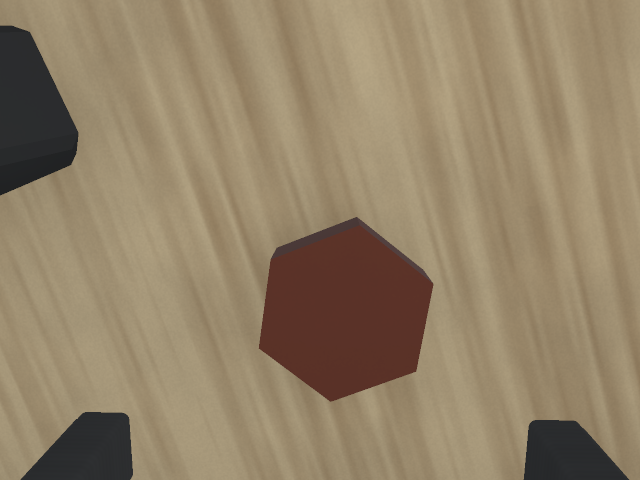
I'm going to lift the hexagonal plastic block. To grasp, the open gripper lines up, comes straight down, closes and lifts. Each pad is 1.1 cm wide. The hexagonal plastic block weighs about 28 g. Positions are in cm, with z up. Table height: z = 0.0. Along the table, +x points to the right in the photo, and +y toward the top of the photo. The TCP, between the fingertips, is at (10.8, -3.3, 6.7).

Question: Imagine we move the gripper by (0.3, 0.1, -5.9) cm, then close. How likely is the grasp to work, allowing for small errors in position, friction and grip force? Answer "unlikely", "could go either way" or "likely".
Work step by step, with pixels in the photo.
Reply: Open fingertips: (213, 330) and (462, 334)
Their height above the table: 0.8 cm
Way in: clear.
The fingers overlap it by 0.8 cm from their tips.
Width at the pads: 4.7 cm
Once gripped, the pads press on it about 5° from head-on.
Weight: about 28 g
Center of mass: (344, 307), 0.8 cm horizontally from the middle of where it's gripped
The pads can hold that.
Answer: likely

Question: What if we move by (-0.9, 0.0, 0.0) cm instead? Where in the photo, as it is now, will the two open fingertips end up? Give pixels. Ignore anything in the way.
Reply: (85, 444) and (476, 452)

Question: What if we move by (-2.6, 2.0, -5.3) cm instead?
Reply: (107, 273) and (368, 276)

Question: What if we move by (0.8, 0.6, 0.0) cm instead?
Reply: (170, 415) and (570, 422)

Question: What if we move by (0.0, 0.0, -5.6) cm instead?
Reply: (202, 338) and (456, 341)

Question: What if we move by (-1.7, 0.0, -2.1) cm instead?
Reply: (93, 391) and (416, 397)
